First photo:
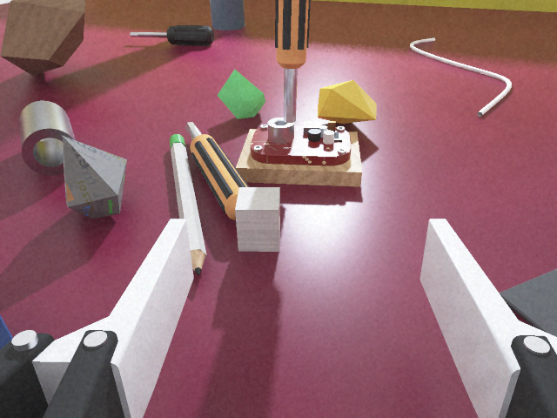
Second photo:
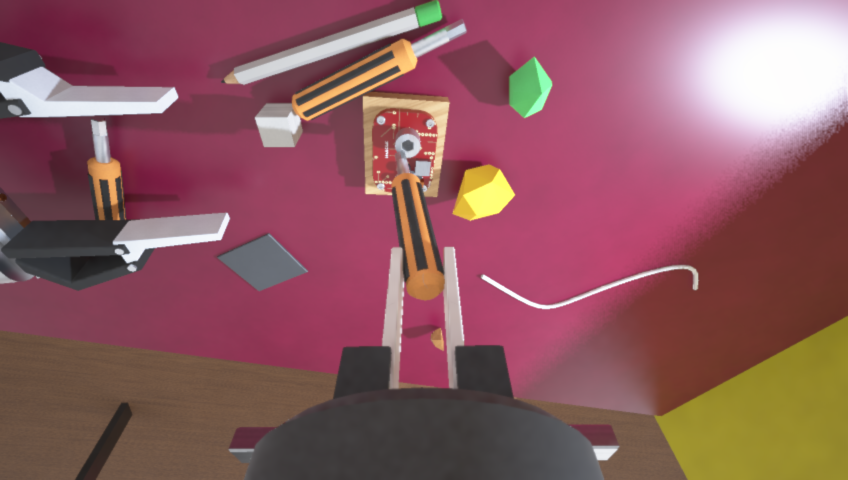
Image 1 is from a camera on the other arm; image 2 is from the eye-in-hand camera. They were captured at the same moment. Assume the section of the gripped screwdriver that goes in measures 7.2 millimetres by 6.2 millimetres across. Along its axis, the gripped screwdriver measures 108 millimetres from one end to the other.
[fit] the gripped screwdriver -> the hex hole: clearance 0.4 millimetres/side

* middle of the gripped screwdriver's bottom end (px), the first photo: (289, 121)
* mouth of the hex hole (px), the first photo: (280, 122)
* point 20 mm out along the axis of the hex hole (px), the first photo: (280, 88)
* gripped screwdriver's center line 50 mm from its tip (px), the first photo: (292, 26)
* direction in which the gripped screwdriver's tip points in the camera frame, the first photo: [-0.02, 0.88, 0.47]
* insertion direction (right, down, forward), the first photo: [0.01, 0.83, 0.56]
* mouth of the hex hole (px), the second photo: (407, 146)
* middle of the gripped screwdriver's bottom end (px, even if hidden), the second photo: (400, 155)
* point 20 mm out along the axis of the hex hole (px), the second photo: (408, 162)
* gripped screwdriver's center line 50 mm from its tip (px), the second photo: (409, 203)
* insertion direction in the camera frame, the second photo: [-0.05, -0.66, 0.75]
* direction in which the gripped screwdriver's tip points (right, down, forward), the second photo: [-0.15, -0.67, 0.73]
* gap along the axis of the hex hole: 2.5 mm
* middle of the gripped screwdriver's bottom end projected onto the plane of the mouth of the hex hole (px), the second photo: (400, 153)
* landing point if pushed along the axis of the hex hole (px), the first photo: (289, 125)
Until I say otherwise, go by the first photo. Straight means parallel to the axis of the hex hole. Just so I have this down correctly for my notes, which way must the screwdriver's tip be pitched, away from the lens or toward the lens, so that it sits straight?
Away
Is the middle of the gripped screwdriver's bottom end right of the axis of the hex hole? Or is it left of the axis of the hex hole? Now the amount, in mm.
right, 4.9 mm
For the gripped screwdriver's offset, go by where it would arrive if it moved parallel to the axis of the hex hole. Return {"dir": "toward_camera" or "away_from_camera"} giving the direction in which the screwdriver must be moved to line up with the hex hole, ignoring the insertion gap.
{"dir": "away_from_camera"}
